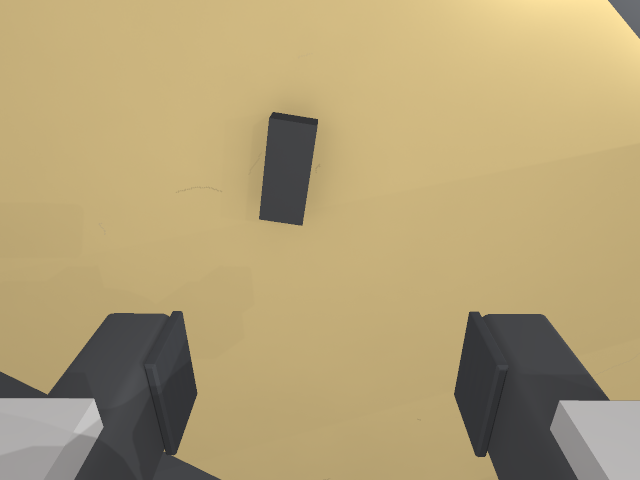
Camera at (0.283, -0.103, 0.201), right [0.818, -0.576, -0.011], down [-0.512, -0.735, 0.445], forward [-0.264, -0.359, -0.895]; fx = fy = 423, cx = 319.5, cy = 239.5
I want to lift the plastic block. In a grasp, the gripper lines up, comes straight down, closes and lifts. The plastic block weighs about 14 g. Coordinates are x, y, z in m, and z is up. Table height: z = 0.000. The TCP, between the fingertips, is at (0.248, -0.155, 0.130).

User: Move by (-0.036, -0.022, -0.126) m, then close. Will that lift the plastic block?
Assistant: No

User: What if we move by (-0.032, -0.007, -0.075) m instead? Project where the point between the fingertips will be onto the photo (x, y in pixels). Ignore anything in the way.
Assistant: (270, 272)

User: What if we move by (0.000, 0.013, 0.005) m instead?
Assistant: (287, 328)

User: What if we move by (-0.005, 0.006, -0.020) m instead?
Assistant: (293, 293)

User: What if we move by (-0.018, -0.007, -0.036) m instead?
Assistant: (291, 313)

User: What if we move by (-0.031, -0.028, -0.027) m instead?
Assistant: (295, 395)

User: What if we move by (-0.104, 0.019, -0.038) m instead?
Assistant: (45, 374)
